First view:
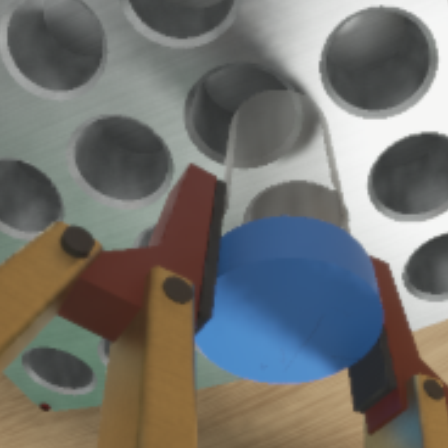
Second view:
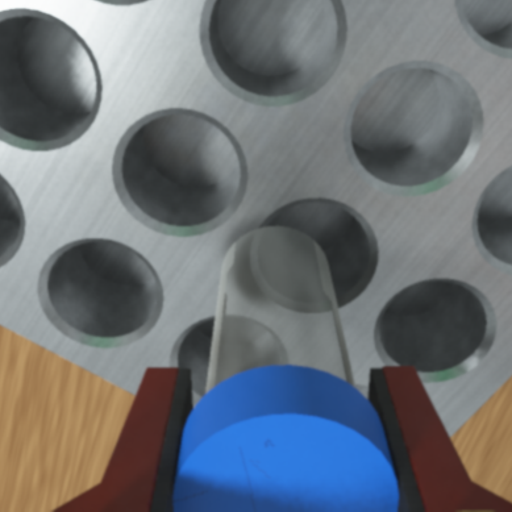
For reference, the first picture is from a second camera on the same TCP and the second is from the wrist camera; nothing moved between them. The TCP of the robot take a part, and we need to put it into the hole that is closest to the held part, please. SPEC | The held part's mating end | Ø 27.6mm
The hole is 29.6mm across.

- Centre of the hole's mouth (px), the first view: (242, 117)
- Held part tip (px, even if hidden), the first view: (279, 133)
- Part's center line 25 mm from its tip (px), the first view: (281, 182)
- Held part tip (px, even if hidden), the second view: (275, 273)
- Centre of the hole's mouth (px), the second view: (314, 257)
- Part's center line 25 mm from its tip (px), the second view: (277, 327)
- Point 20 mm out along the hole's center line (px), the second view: (321, 297)
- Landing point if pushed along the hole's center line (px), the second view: (274, 267)
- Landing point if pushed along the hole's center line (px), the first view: (279, 128)
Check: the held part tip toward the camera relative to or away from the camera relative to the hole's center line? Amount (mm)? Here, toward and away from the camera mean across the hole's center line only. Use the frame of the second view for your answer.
Away, 1.6 mm
